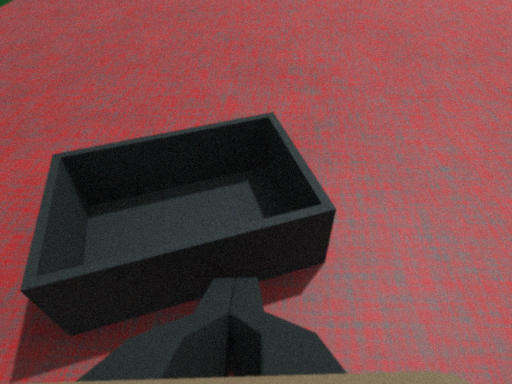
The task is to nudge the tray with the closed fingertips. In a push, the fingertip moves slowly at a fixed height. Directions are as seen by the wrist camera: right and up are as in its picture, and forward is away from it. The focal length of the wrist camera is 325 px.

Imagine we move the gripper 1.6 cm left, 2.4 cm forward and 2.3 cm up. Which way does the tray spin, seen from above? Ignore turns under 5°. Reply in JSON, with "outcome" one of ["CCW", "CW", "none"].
{"outcome": "none"}

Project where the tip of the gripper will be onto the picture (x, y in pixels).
[203, 232]

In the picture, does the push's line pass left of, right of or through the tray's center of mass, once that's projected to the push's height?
Through it

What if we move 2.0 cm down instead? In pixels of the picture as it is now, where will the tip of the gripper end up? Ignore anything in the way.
[236, 356]

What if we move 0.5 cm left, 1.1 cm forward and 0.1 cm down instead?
[225, 294]

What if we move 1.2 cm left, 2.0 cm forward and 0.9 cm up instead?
[212, 266]
